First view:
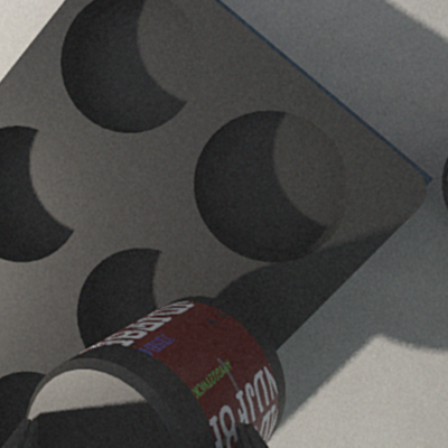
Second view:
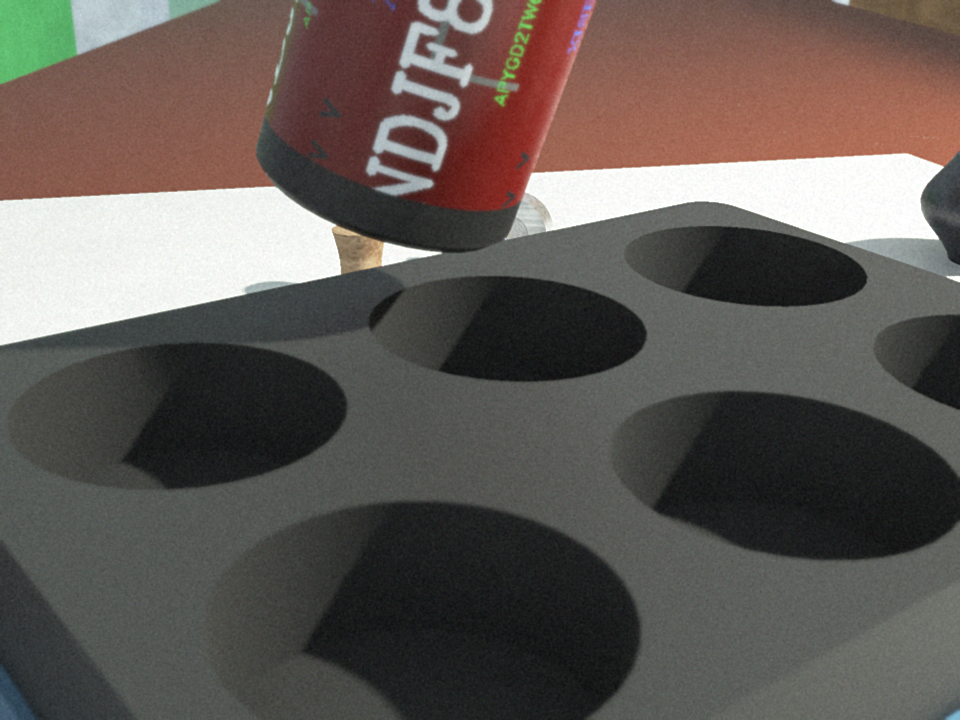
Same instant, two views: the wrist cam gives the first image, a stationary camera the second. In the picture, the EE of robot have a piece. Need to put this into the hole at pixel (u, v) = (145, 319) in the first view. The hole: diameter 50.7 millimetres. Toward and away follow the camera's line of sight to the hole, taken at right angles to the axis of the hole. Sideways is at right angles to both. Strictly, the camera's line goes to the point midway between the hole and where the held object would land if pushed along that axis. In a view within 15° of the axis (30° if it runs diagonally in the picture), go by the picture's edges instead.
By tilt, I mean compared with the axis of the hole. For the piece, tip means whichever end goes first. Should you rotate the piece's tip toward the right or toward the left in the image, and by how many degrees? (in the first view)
Toward the left, 15°

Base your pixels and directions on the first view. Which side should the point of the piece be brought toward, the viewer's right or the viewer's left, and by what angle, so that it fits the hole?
The viewer's left, 15°

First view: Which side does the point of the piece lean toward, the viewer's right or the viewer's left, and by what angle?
The viewer's right, 15°

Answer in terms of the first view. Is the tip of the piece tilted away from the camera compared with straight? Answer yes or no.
no

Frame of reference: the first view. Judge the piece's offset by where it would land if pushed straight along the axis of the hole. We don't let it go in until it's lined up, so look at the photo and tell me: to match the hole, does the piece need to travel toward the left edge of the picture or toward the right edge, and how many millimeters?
Toward the left edge, 26.7 mm

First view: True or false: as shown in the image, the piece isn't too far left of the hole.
True
